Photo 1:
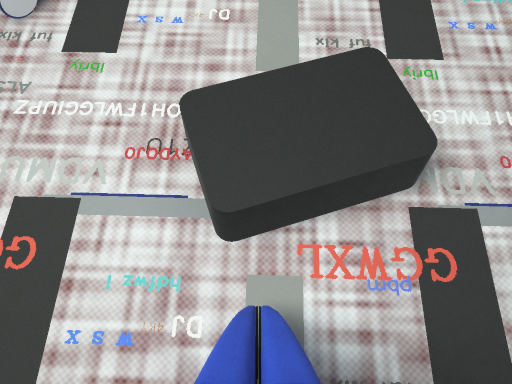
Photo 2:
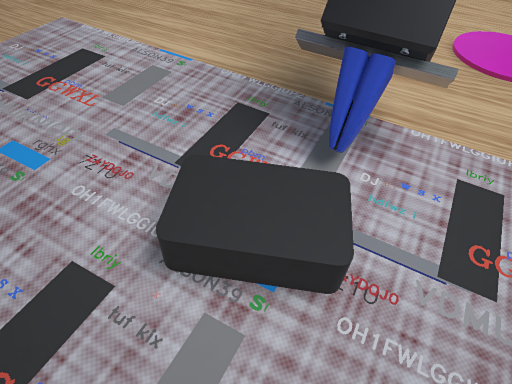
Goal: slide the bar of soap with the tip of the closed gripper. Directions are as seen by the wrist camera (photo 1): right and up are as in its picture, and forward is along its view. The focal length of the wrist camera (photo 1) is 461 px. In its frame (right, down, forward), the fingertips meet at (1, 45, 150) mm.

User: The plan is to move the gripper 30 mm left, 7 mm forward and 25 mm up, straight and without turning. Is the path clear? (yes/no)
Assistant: yes

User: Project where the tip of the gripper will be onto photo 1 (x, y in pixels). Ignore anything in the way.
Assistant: (169, 249)
